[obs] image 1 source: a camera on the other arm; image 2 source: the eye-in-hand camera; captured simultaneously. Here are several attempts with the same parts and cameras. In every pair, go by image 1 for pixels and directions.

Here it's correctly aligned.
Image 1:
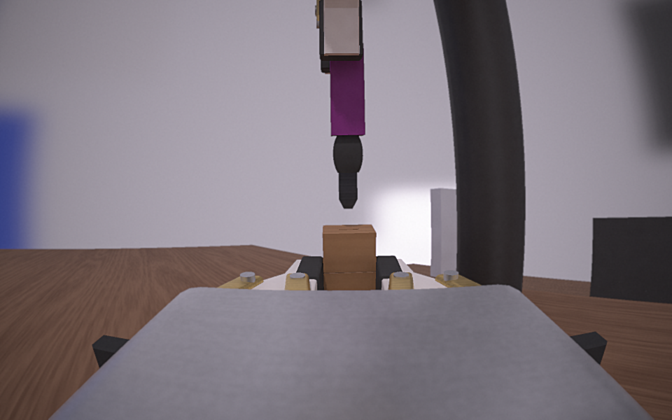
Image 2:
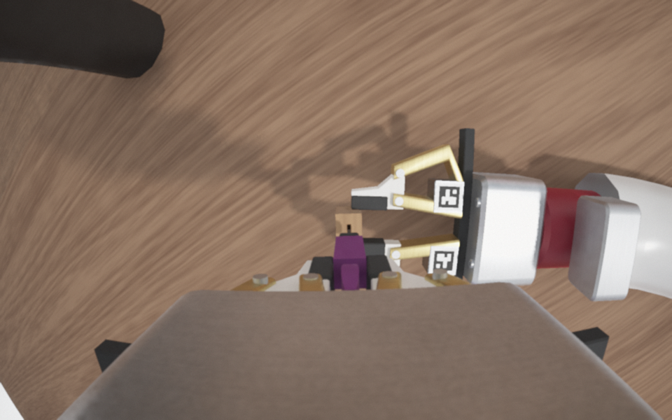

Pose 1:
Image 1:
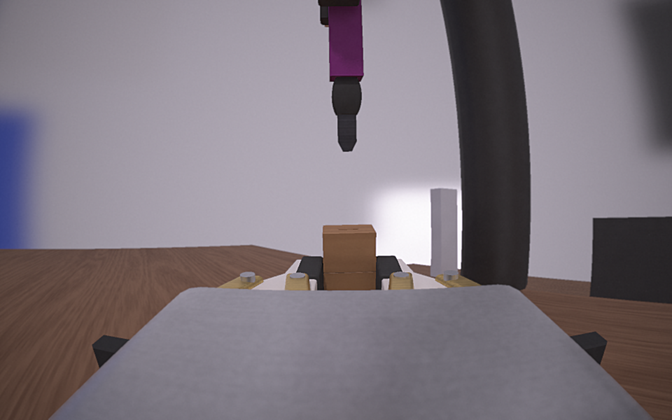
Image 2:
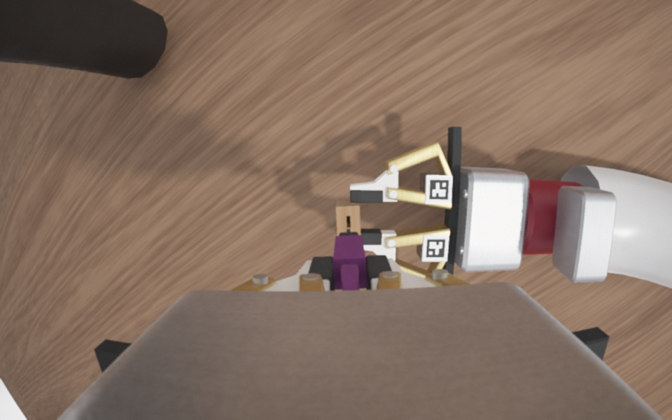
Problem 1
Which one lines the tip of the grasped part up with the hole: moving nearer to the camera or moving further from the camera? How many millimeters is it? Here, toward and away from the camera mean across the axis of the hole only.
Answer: 0.0 mm
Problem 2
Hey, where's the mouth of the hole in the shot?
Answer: (348, 228)

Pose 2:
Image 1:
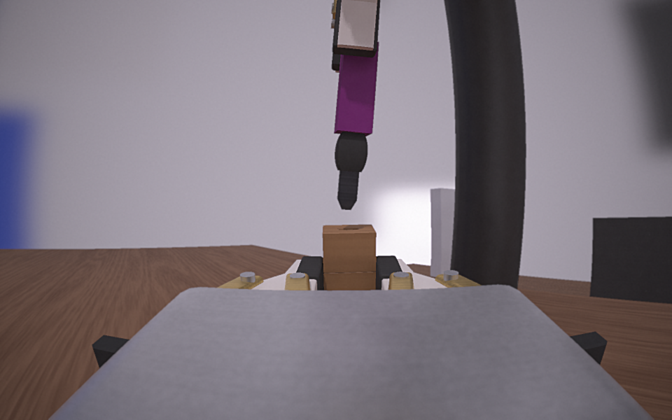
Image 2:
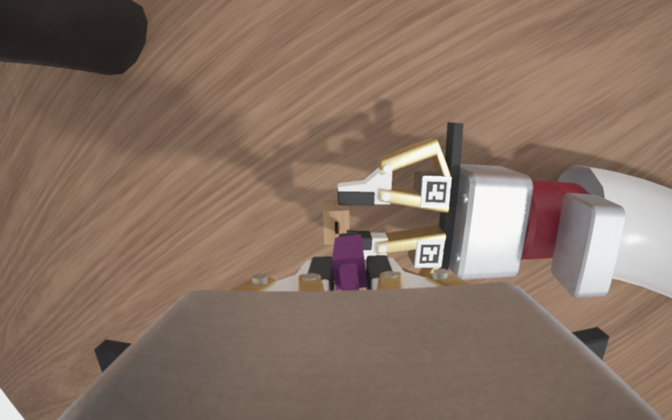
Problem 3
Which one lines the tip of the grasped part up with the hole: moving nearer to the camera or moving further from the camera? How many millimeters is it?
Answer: further, 5.8 mm
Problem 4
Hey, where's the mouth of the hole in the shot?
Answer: (348, 228)

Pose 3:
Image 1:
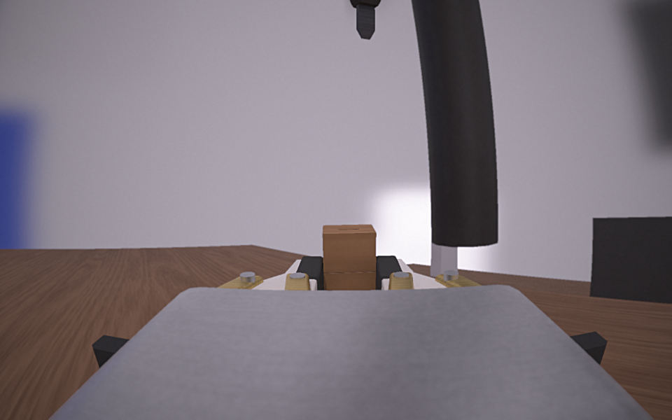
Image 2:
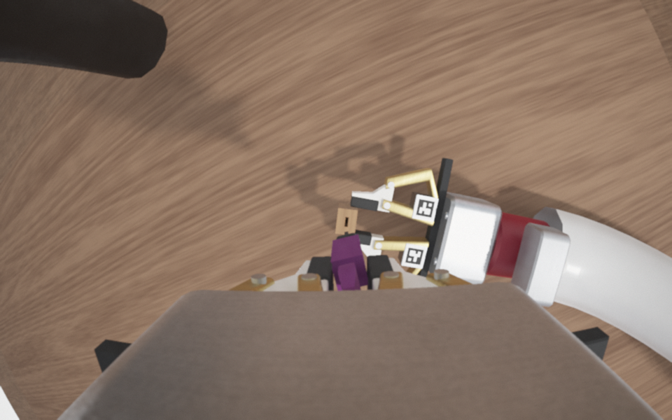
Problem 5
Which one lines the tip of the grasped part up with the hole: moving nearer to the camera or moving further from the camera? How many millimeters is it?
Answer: nearer, 0.8 mm
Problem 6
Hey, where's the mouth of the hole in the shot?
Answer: (348, 228)

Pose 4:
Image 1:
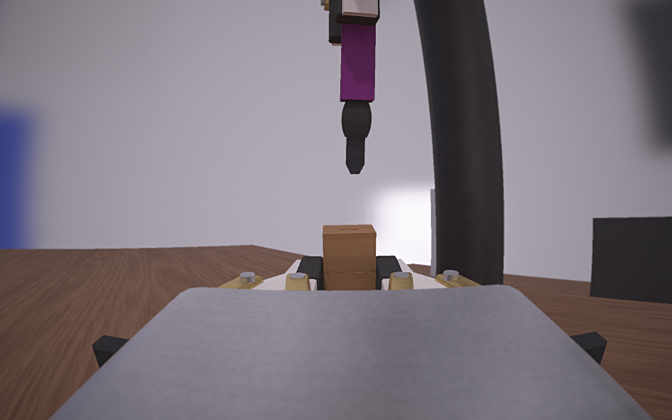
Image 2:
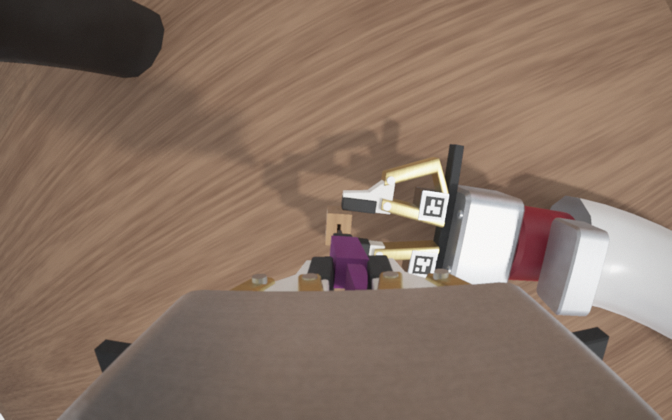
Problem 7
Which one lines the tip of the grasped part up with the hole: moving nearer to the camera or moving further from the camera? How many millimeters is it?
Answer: nearer, 1.0 mm
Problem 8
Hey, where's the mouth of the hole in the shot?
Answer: (348, 228)
